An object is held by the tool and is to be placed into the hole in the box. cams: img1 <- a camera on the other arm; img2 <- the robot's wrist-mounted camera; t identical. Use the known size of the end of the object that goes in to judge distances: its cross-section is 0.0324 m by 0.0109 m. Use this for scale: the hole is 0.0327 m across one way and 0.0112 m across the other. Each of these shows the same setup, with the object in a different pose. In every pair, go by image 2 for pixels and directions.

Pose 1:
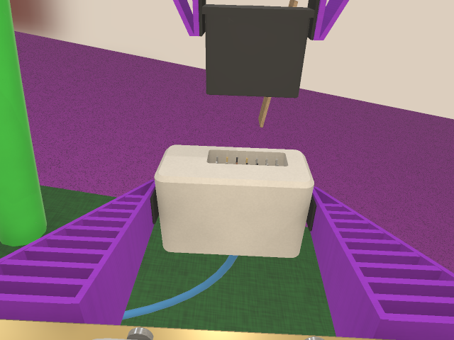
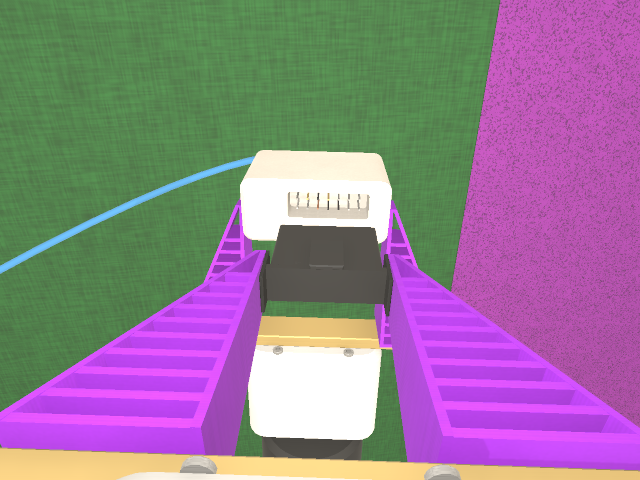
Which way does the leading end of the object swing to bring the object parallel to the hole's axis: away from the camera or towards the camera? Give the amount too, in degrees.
0 degrees
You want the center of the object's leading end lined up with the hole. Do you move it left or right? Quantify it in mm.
0.0 mm
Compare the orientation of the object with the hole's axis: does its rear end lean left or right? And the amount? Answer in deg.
0 degrees
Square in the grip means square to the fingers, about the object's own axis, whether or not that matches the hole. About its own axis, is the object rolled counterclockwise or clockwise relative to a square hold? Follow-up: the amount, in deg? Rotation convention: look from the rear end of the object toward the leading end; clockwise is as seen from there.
0 degrees
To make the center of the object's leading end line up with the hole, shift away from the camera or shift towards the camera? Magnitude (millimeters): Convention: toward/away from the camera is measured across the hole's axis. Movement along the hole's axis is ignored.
0.0 mm

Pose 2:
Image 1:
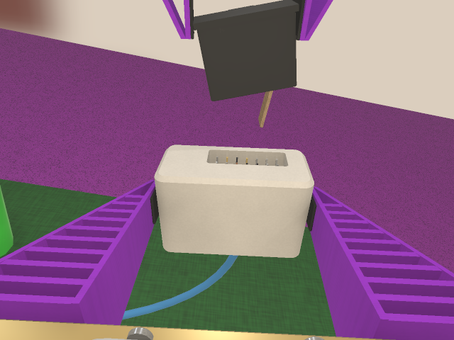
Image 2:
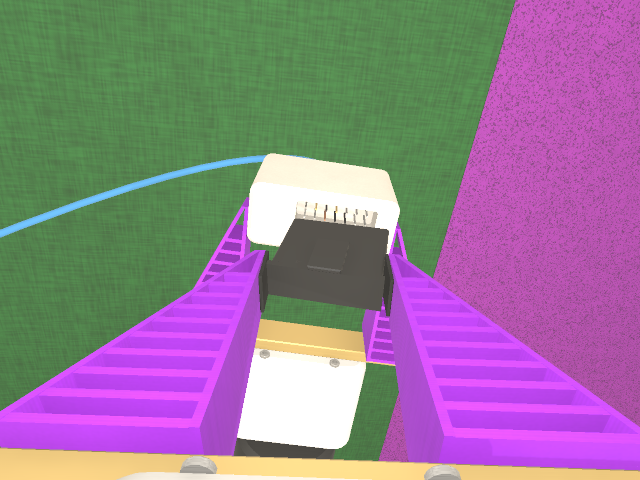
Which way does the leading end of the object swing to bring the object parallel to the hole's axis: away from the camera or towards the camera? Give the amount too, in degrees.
Away, 4 degrees
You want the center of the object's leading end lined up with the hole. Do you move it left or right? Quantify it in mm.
Left, 1.5 mm
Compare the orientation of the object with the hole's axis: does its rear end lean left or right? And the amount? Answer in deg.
Left, 11 degrees
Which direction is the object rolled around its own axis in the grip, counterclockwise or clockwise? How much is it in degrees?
0 degrees
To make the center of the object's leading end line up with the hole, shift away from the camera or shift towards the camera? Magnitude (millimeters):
Away, 6.4 mm

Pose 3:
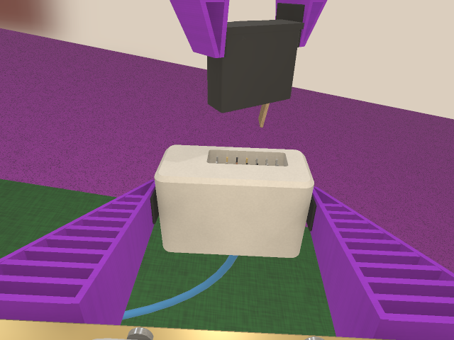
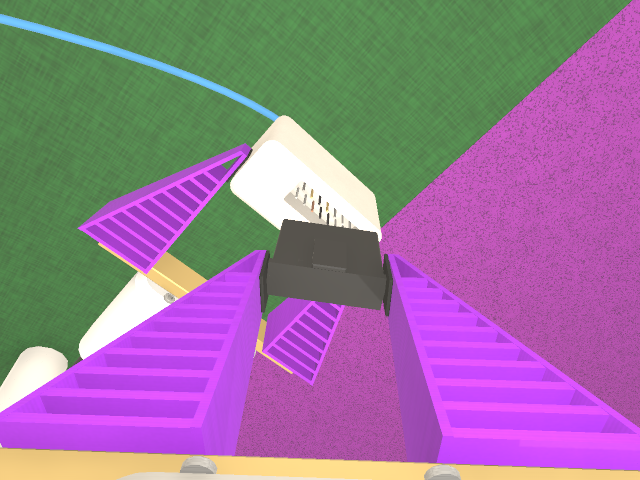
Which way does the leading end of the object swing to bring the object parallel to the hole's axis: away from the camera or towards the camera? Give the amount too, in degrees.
0 degrees
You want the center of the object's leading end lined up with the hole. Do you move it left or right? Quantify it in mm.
Left, 2.4 mm
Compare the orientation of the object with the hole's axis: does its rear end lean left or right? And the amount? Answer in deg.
0 degrees
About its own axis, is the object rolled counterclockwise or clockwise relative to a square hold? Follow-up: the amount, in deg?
Clockwise, 7 degrees
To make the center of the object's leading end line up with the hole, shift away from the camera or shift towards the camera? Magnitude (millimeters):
Away, 3.0 mm
